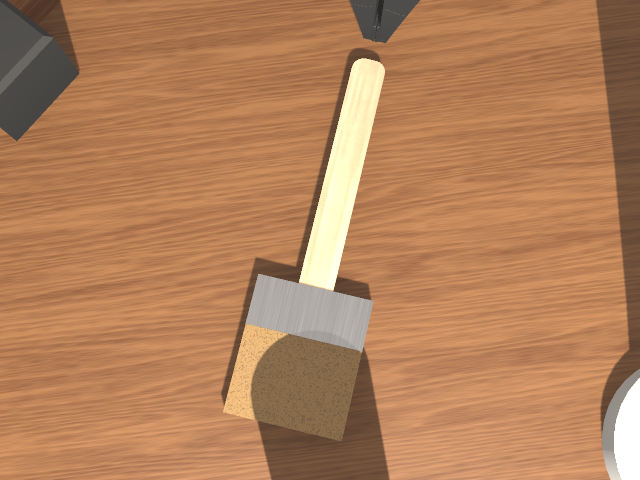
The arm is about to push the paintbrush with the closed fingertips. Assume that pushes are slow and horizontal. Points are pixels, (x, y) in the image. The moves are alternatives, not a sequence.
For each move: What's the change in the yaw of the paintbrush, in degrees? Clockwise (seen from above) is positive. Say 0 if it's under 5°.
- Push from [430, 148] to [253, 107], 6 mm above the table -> -33
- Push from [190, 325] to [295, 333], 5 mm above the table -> -13
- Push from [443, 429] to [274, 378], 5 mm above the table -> 21
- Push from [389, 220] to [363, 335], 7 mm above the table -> 11
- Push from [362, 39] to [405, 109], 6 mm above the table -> 11
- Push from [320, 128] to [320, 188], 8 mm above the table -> 0
